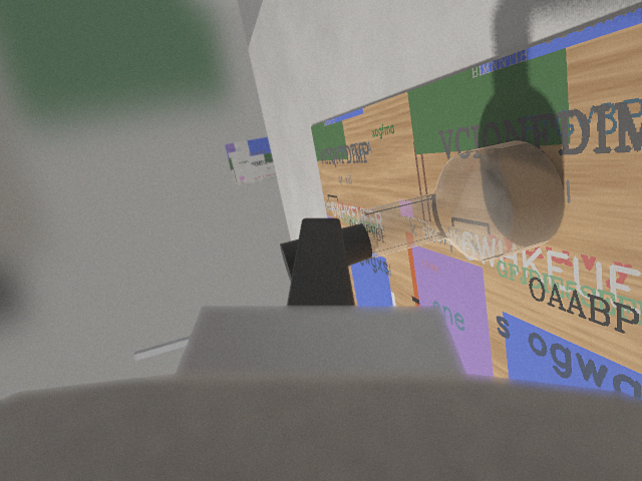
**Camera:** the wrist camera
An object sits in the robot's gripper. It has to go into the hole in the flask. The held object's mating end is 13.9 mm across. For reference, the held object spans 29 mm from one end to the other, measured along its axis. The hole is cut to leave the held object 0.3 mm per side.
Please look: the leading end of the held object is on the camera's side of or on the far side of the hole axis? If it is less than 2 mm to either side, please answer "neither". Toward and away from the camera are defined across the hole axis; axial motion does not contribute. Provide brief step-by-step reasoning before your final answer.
Tip at (365, 240), hole at (367, 234)
Gap along the axis ≈ 3.4 mm
Pushed straight in, it lands at (374, 238)
Its miss has a component of 5.5 px towards the camera
Scale that way ≈ 1.03 px/mm
Offset = 5.5 / 1.03 = 5.3 mm
Final answer: Camera's side
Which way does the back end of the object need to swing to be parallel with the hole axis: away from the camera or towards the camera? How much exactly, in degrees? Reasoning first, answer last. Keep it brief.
If it were straight, the object would be seen about 69° from end-on
It's seen about 75° from end-on
Its back end leans 75 - 69 = 6° away from the camera, so its tip points towards the camera
Final answer: 6° towards
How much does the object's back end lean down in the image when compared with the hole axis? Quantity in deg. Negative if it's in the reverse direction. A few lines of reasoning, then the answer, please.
Tip at (365, 240)
20 mm back along its center line: (310, 257)
If it were straight, that would be at (311, 254)
The difference has a component of 2.2 px down in the image
At about 2.95 px/mm, that's 2.2 / 2.95 = 0.7 mm
Its back end leans asin(0.7 / 20) = 2° that way, so its tip points up in the image
Final answer: 2
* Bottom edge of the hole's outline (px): (372, 253)
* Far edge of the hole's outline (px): (360, 235)
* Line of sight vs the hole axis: 69°
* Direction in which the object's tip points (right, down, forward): [0.95, -0.28, 0.16]
